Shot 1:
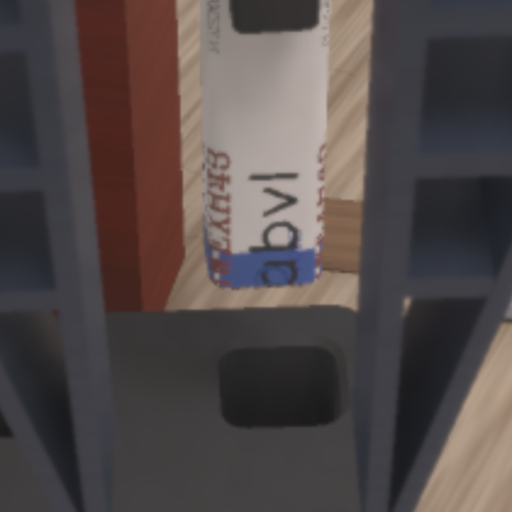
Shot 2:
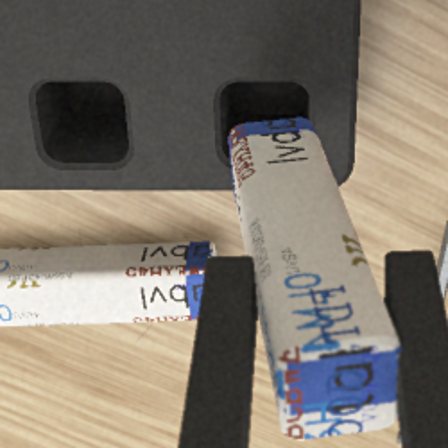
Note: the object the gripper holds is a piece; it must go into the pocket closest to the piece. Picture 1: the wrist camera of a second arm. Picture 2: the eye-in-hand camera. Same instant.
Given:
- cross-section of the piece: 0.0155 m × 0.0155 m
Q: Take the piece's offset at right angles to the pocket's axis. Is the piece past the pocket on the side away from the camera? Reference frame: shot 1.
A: Yes
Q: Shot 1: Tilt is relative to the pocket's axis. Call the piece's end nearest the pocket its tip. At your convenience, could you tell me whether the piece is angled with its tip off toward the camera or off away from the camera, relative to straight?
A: Toward
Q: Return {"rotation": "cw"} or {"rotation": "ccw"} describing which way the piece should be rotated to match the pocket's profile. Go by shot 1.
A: {"rotation": "cw"}
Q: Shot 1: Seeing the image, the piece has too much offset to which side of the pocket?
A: The left
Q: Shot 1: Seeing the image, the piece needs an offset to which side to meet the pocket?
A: The right
